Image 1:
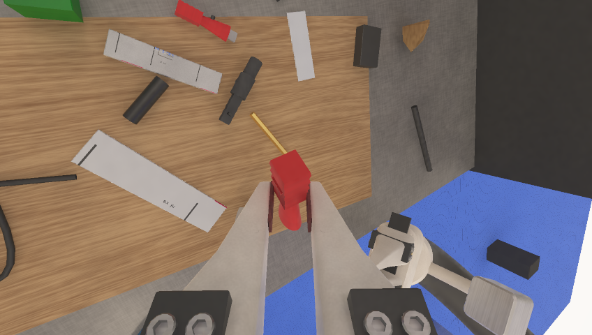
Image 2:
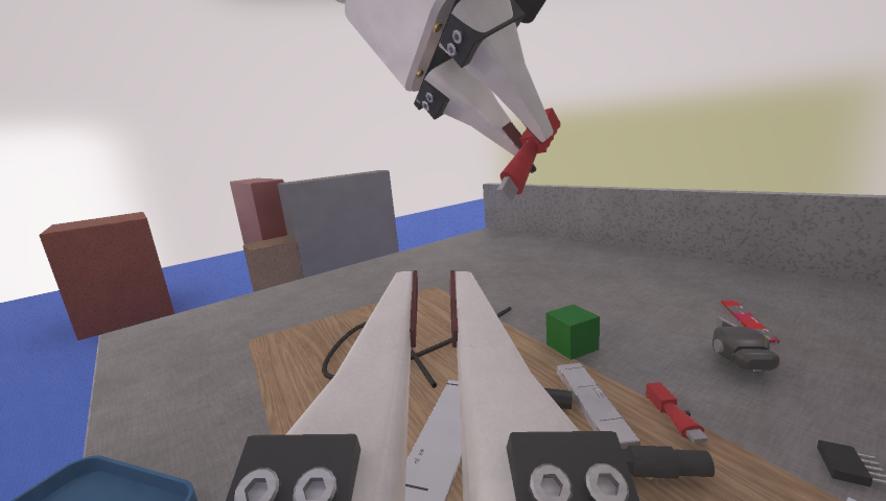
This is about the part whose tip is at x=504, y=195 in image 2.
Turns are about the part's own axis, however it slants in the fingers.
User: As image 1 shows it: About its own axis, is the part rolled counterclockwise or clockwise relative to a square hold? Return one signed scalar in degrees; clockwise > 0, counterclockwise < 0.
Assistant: -28
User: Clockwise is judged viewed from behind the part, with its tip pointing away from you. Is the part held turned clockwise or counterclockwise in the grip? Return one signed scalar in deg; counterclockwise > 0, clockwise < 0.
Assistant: 28
